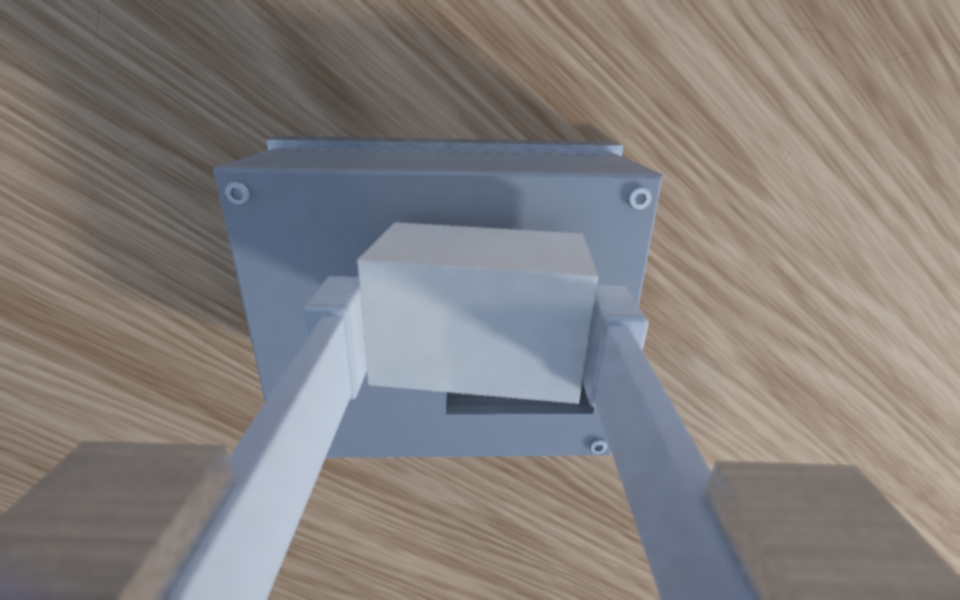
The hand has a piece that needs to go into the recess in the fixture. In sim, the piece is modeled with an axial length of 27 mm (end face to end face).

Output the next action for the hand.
Tilt the piece's back end 7° to the right, pivoting on its leading end. Move the piece 6.0 mm to the right and 33.2 mm away from the viewer. Then slide it straight in.

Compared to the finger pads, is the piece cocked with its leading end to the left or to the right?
Right

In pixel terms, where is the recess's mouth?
(522, 374)

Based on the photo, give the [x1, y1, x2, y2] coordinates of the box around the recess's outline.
[444, 330, 606, 414]

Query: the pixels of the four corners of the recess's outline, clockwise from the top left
(444, 330), (606, 330), (593, 413), (445, 414)

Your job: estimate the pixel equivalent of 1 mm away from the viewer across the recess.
2.8

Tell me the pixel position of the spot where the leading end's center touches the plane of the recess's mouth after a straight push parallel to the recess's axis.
(484, 273)

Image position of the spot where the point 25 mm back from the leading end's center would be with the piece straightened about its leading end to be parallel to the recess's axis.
(490, 331)
